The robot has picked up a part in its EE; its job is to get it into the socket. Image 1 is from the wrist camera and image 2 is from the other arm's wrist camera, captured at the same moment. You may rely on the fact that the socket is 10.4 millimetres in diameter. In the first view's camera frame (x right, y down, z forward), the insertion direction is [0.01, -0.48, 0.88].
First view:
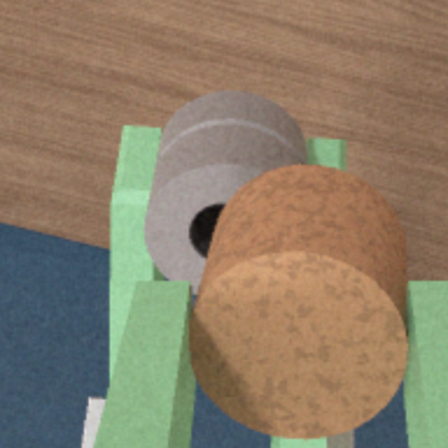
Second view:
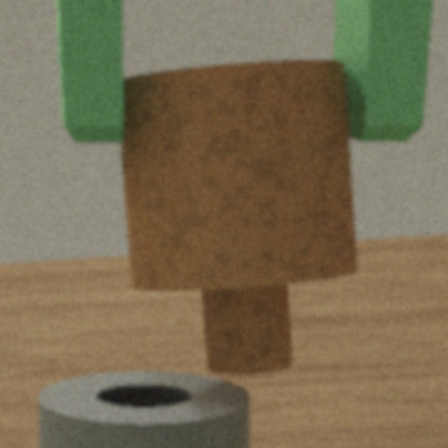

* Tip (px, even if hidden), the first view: x=314, y=215
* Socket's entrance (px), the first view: x=226, y=234
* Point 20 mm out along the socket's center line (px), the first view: x=218, y=319
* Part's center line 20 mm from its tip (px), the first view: x=304, y=287
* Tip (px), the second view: x=250, y=368
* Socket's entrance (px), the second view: x=144, y=395
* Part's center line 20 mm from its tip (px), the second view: x=238, y=196
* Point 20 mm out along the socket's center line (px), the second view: x=144, y=218
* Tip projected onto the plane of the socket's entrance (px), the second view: x=250, y=384
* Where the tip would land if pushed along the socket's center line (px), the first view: x=314, y=208
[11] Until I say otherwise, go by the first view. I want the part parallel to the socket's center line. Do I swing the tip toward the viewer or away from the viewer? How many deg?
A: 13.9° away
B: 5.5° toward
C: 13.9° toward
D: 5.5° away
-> B
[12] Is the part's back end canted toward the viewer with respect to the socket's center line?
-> Yes
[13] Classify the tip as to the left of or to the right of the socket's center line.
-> Right
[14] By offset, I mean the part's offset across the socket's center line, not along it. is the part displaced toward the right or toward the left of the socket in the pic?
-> toward the right
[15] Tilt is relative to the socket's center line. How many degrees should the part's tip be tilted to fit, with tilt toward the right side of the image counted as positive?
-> -4.3°
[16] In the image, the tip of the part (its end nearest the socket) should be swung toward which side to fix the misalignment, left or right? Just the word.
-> left
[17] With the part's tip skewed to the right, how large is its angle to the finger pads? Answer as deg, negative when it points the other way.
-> 4.0
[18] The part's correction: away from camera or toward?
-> Away from the camera.
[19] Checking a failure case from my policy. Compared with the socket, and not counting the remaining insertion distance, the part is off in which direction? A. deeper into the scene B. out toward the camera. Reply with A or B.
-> B
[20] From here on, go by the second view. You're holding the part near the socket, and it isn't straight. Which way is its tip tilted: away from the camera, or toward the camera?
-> toward
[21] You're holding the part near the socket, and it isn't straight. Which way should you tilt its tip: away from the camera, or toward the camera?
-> away
